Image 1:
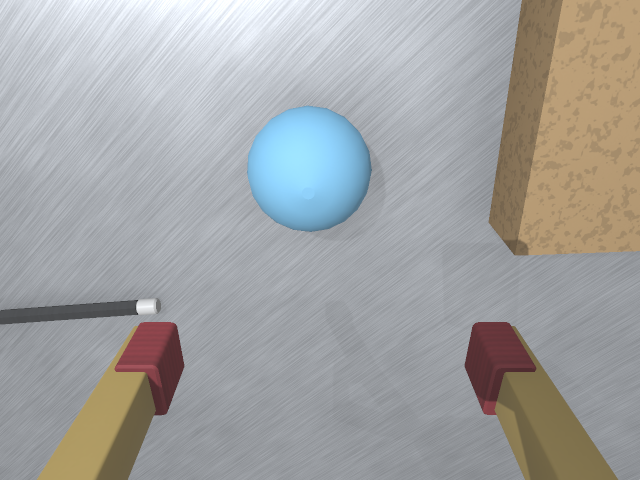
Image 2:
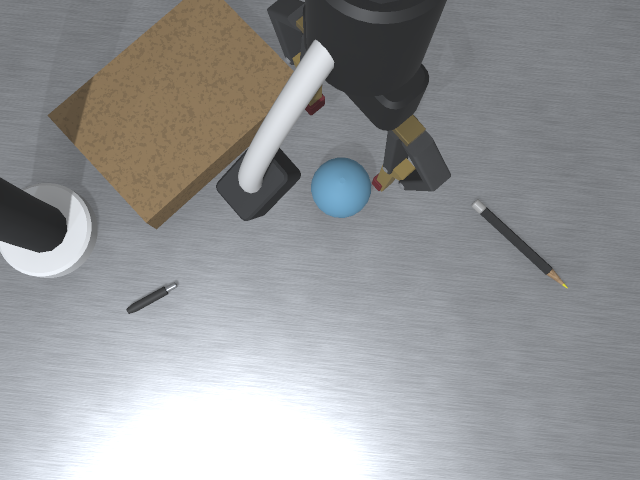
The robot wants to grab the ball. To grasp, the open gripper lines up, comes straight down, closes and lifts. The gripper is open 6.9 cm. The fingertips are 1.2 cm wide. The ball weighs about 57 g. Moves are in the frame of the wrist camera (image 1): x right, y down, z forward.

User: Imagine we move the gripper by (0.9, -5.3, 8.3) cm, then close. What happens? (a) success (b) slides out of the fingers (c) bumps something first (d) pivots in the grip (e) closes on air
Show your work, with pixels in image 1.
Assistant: Open fingertips: (263, 175) and (423, 175)
Their height above the table: 4.2 cm
Way in: a finger hits the ball at (261, 186).
Answer: c

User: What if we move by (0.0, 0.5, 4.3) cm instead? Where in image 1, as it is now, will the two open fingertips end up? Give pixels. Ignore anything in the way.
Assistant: (221, 328) and (425, 328)

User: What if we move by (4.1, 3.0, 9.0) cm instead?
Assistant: (336, 365) and (491, 365)
